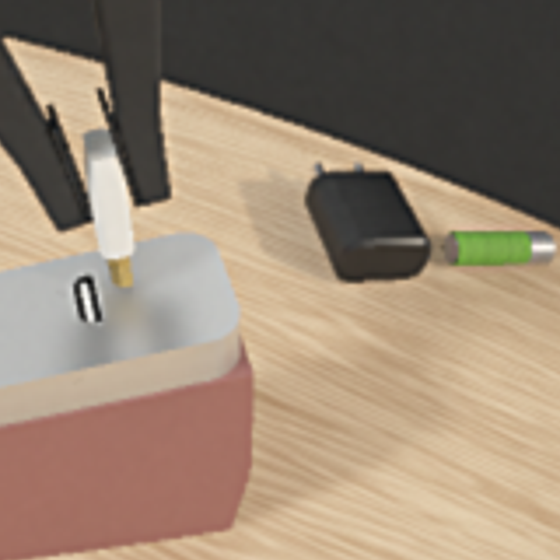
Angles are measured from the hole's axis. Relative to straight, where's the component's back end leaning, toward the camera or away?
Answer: It's leaning away from the camera.

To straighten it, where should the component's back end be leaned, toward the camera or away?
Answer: It should be leaned toward the camera.

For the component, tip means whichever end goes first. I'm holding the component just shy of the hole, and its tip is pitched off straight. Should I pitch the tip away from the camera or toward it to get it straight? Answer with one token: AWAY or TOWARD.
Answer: AWAY

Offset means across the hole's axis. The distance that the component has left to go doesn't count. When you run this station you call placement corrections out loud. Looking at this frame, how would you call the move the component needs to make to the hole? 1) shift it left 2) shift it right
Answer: 1

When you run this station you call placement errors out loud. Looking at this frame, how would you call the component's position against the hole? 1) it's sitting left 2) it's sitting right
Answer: 2

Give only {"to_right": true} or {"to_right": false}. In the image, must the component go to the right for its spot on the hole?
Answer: {"to_right": false}

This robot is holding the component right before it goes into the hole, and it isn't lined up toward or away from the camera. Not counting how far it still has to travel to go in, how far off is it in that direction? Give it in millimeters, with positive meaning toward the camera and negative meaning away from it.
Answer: -5.4 mm

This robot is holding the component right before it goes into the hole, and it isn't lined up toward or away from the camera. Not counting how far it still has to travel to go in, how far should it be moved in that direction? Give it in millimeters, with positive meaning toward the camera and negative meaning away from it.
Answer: +5.4 mm
